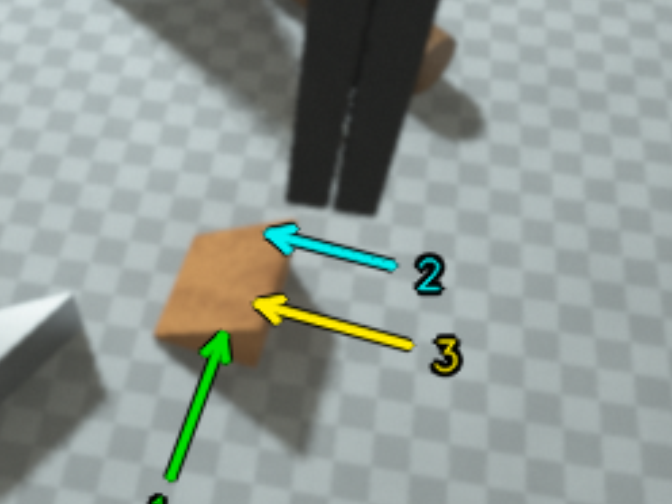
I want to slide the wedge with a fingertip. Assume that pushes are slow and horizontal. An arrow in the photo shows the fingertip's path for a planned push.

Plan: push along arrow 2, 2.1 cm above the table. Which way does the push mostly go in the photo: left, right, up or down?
left

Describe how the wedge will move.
It slides, and turns counterclockwise by about 20° (seen from above).
